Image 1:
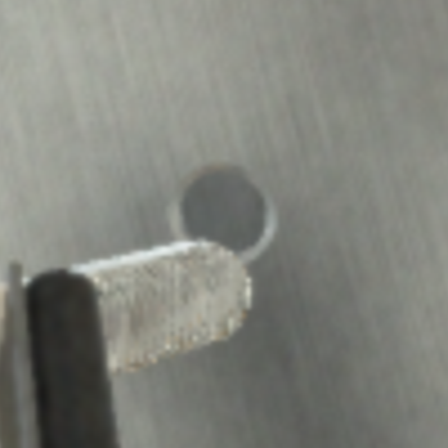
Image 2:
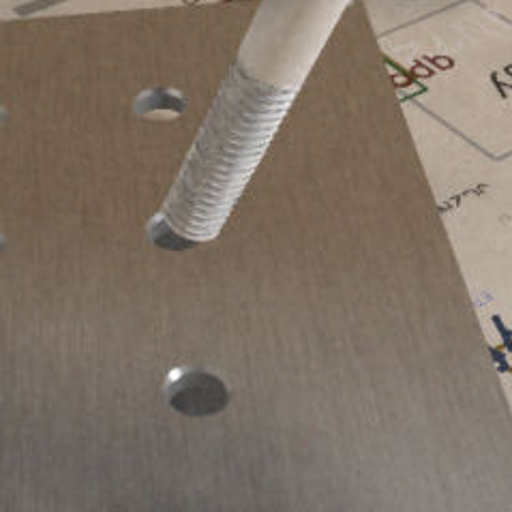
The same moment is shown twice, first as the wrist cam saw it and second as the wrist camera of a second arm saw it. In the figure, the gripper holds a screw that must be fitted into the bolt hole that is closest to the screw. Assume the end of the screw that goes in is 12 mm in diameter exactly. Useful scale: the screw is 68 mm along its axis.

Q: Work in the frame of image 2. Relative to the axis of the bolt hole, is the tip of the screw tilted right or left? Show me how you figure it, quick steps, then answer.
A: Tip at (190, 219)
30 mm back along its center line: (257, 91)
If it were straight, that would be at (189, 77)
The difference has a component of 67.8 px right
At about 6.11 px/mm, that's 67.8 / 6.11 = 11.1 mm
Its tail end leans asin(11.1 / 30) = 22° that way, so its tip points left
Final answer: Left
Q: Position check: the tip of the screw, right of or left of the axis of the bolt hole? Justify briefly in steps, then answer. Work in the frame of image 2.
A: Tip at (190, 219), bolt hole at (197, 389)
Gap along the axis ≈ 42.3 mm
Pushed straight in, it lands at (191, 373)
Its miss has a component of 5.9 px left
Scale that way ≈ 4.73 px/mm
Offset = 5.9 / 4.73 = 1.2 mm
Final answer: Left
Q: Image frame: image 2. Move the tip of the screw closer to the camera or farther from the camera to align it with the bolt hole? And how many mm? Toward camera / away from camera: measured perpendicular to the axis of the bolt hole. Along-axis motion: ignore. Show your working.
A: Tip at (190, 219), bolt hole at (197, 389)
Gap along the axis ≈ 42.3 mm
Pushed straight in, it lands at (191, 373)
Its miss has a component of 16.8 px farther from the camera
Scale that way ≈ 3.51 px/mm
Offset = 16.8 / 3.51 = 4.8 mm
Final answer: 4.8 mm closer
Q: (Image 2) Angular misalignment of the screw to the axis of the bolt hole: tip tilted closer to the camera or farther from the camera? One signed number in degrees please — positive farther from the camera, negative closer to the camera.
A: 3
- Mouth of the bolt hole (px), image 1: (221, 215)
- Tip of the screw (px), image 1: (206, 289)
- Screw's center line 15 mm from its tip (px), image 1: (142, 307)
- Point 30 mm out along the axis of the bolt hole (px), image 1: (199, 238)
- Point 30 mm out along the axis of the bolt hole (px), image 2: (197, 285)
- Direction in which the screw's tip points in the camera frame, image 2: [-0.30, 0.56, 0.77]
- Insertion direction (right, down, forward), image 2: [0.07, 0.64, 0.76]
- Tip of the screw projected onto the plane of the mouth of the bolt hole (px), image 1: (236, 247)
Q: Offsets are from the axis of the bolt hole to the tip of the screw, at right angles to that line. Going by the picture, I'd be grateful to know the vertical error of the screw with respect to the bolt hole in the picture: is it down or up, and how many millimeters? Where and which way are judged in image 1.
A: Down, 4.5 mm
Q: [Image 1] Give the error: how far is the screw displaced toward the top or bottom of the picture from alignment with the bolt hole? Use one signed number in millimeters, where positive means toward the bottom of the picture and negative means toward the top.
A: +4.5 mm
